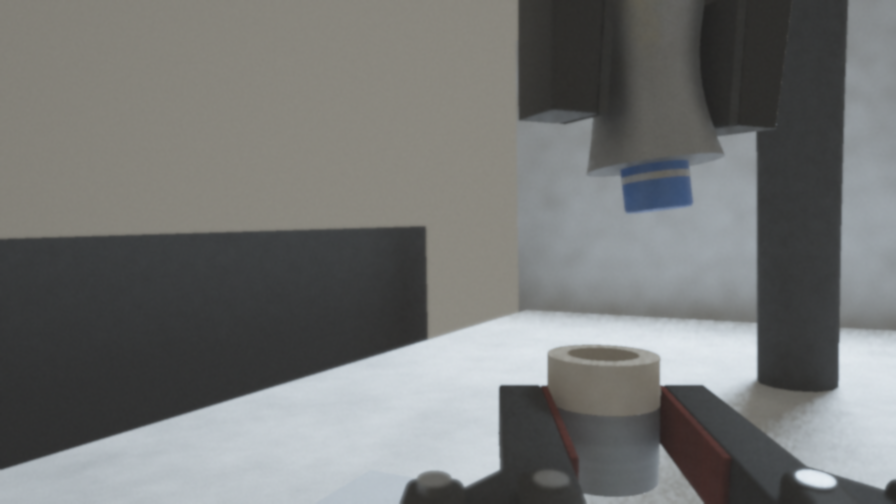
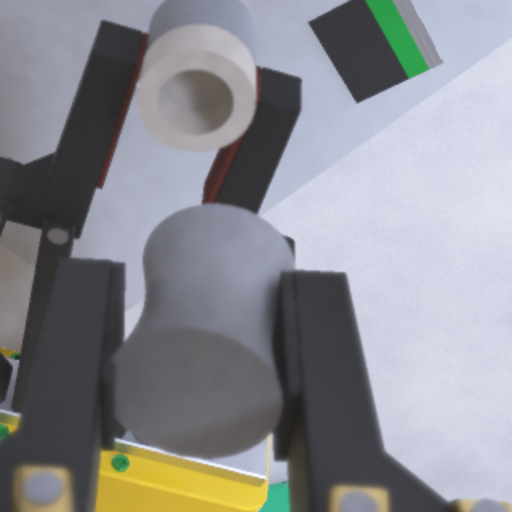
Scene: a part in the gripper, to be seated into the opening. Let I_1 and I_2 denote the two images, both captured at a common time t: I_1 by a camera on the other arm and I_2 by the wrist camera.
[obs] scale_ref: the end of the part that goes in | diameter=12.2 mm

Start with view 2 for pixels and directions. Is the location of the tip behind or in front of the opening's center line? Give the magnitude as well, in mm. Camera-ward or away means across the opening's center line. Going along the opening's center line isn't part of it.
8.3 mm behind
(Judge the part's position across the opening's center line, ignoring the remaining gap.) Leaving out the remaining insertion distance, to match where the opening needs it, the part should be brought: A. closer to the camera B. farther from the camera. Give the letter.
A
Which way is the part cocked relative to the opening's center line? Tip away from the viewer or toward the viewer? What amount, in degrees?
5 deg away
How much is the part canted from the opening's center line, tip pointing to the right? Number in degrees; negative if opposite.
+5
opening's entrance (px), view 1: (602, 354)
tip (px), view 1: (658, 209)
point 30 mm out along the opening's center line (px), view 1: (604, 199)
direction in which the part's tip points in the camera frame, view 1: [0.11, 0.99, -0.01]
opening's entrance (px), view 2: (195, 103)
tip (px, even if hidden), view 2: (223, 239)
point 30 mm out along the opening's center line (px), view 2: (185, 205)
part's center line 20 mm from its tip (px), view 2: (208, 315)
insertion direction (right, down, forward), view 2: [0.11, -0.68, 0.73]
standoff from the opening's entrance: 28.0 mm
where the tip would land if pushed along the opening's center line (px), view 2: (228, 143)
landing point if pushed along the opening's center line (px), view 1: (656, 360)
